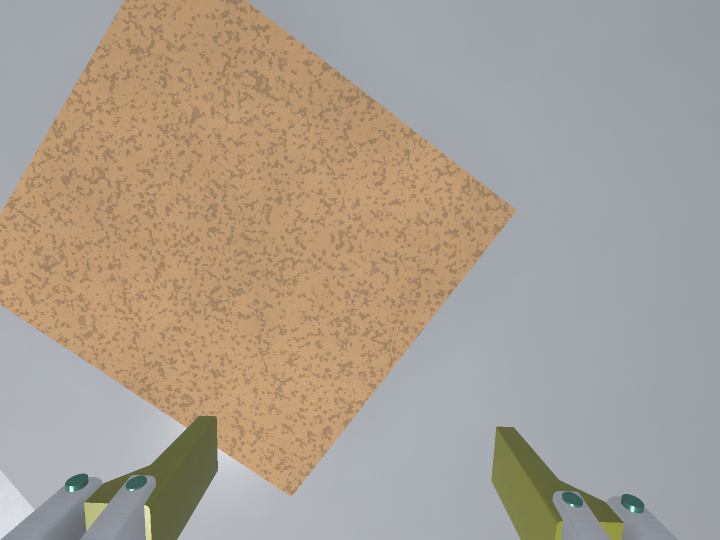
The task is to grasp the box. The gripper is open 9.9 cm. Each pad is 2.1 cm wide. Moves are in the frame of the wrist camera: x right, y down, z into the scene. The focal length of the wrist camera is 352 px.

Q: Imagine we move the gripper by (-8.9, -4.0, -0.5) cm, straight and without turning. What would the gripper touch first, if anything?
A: Nothing

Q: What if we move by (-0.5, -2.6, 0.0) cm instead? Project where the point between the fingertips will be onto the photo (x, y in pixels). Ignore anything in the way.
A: (340, 377)
